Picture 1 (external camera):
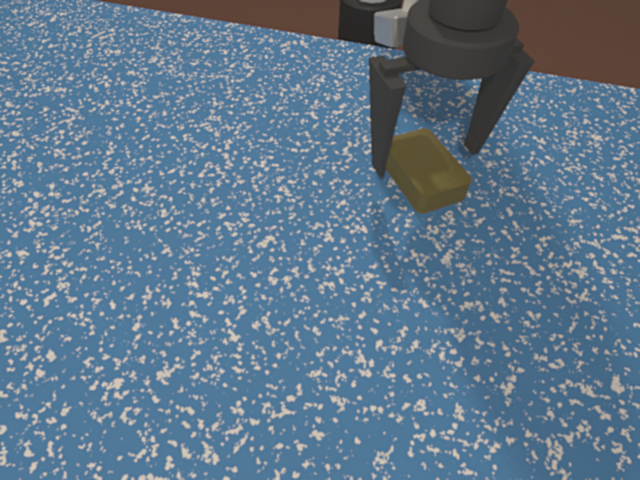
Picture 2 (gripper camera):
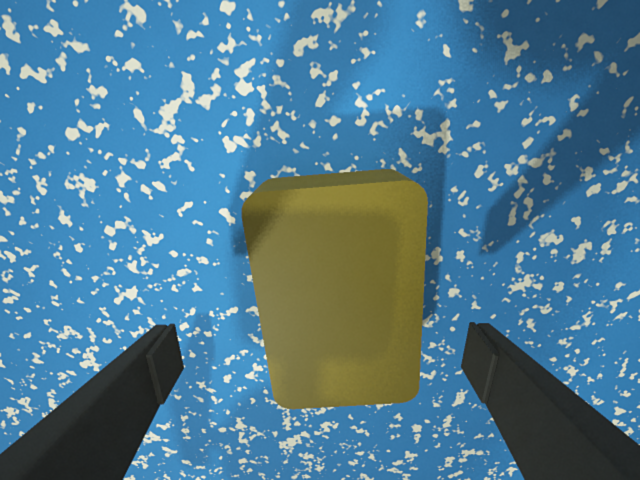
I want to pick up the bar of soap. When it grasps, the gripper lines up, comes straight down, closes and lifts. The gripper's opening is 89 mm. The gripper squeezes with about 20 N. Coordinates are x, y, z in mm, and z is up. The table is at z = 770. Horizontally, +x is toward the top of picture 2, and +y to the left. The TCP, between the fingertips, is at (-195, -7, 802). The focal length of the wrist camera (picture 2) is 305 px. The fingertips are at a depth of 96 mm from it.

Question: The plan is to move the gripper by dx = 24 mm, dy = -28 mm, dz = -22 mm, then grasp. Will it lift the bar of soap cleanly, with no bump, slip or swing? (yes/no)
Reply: no

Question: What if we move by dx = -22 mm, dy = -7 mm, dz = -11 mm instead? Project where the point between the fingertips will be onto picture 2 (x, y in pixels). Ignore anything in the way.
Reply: (341, 373)

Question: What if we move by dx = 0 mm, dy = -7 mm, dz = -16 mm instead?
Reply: (342, 315)
